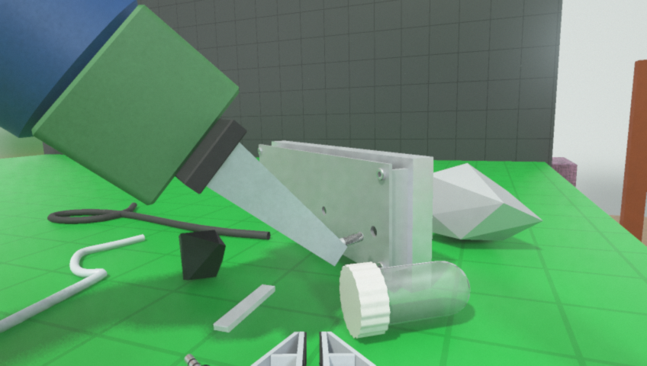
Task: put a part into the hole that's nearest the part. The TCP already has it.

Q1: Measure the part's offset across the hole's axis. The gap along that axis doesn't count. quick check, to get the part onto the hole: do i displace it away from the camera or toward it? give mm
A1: away from the camera, 3 mm
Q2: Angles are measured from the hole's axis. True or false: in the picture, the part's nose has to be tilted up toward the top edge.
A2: False
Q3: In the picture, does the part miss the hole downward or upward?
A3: It misses downward in the picture.
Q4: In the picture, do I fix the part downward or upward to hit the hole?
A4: Fix it upward in the picture.
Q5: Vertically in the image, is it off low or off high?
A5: Low
